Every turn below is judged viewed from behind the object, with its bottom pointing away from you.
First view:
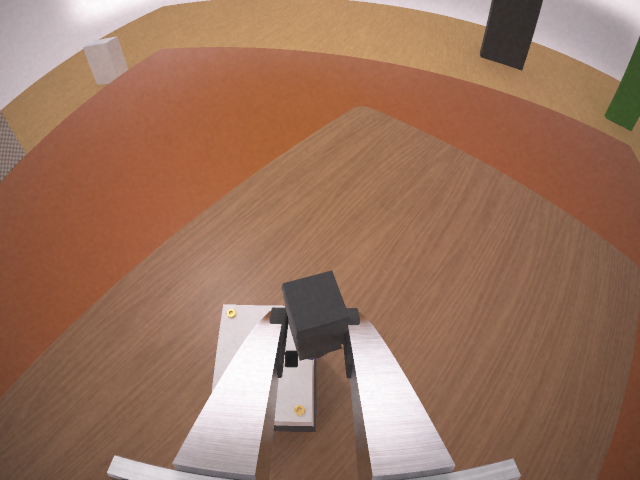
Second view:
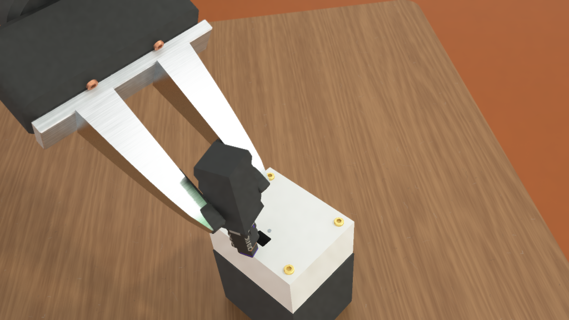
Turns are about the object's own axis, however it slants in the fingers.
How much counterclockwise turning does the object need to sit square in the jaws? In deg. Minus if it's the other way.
-17
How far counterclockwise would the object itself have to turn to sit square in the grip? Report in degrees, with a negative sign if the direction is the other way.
-17
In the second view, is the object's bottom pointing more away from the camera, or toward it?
away
